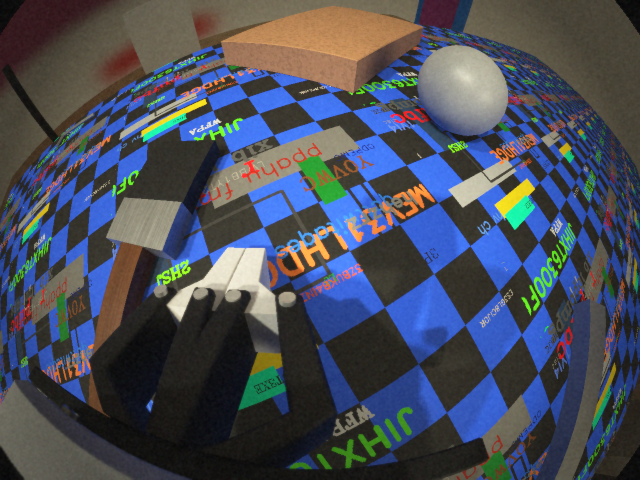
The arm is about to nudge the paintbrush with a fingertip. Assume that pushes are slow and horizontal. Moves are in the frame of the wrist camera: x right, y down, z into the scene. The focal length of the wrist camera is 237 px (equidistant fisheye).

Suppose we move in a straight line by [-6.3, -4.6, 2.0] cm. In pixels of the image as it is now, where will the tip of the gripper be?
[162, 180]

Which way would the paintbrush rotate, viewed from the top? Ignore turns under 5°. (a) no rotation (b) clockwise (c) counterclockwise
c
